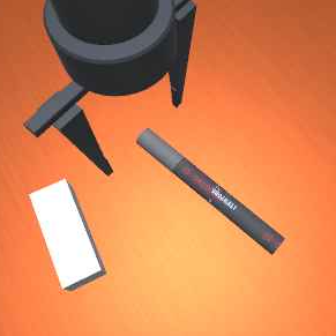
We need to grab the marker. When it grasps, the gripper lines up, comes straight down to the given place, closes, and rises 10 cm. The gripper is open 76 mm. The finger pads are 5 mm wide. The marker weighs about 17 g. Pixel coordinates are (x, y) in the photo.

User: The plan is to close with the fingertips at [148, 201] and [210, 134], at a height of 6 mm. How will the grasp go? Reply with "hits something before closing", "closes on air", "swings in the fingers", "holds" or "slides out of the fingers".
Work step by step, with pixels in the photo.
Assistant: Way in: clear.
The fingers overlap it by 10 mm from their tips.
Width at the pads: 15 mm
Once gripped, the pads press on it head-on.
Weight: about 17 g
Center of mass: [207, 188], 29 mm horizontally from the middle of where it's gripped
The pads can hold that.
Answer: holds
